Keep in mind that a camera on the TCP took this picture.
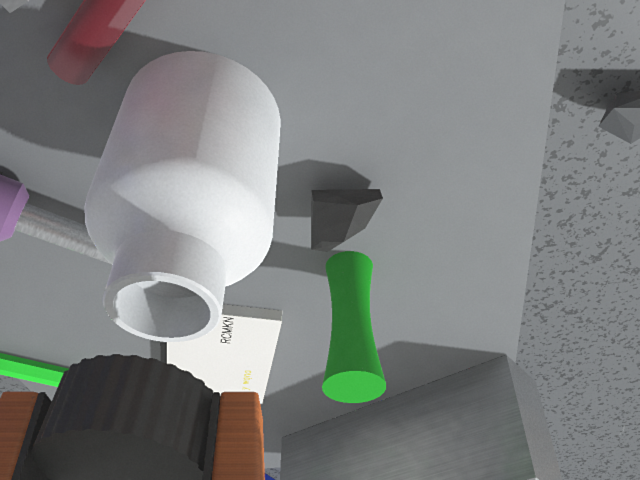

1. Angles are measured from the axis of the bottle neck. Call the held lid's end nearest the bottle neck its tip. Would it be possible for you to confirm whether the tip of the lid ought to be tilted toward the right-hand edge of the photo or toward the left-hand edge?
It ought to be tilted toward the left-hand edge.

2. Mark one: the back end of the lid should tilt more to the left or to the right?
right
